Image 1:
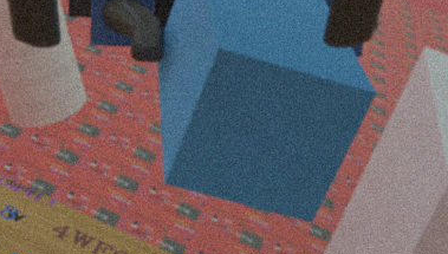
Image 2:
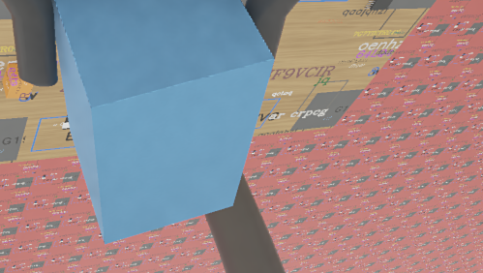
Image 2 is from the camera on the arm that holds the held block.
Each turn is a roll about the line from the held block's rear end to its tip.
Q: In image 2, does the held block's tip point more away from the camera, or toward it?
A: away
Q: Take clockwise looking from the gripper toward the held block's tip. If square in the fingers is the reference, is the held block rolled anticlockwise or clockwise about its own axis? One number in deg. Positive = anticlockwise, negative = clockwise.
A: 16
